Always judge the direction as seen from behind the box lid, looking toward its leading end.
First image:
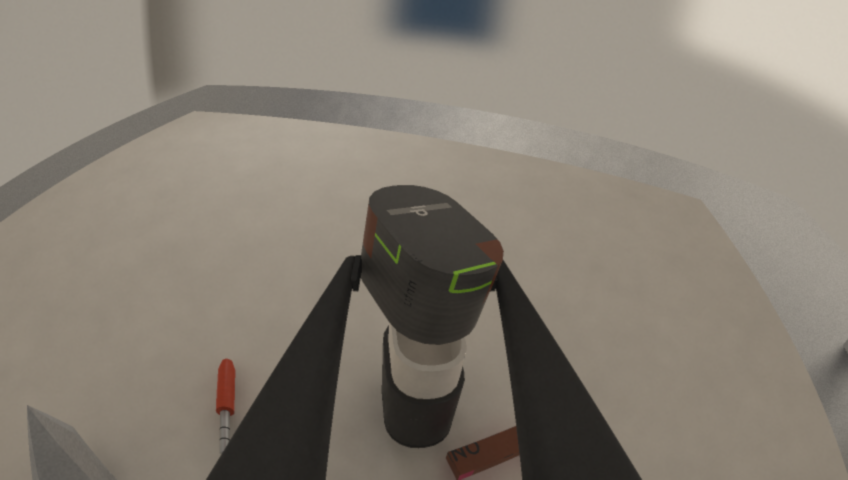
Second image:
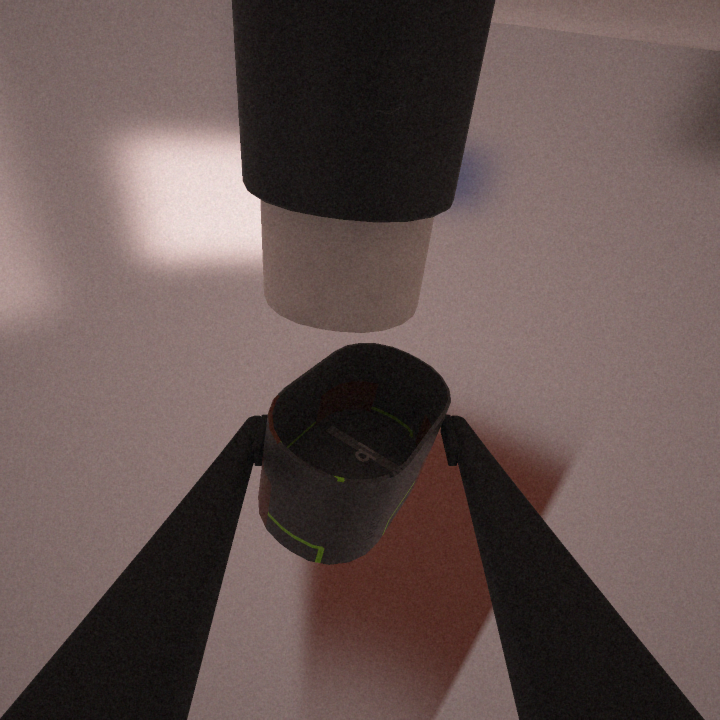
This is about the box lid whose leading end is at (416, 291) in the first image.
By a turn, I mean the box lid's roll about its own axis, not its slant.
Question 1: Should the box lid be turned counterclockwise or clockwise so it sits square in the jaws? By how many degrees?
31° clockwise
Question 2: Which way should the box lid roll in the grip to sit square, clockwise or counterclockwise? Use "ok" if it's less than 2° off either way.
clockwise
